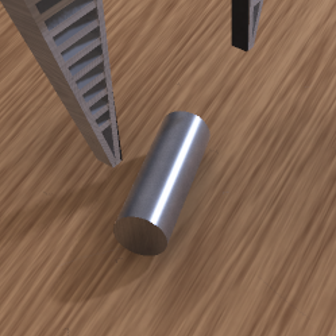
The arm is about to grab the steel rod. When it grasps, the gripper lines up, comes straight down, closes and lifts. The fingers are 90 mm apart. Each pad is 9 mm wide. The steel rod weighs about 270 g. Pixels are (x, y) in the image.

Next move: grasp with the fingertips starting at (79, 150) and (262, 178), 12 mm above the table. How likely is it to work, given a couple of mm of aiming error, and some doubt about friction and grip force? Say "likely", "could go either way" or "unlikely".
likely
